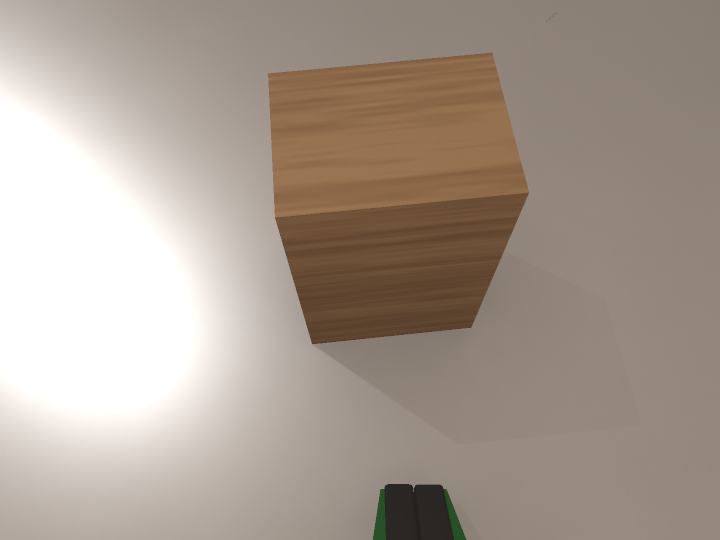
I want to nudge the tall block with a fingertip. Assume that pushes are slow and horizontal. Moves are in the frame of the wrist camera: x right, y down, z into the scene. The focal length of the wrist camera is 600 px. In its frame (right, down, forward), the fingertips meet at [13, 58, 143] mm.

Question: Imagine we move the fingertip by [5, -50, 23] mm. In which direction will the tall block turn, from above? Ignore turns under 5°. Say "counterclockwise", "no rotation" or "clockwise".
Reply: counterclockwise
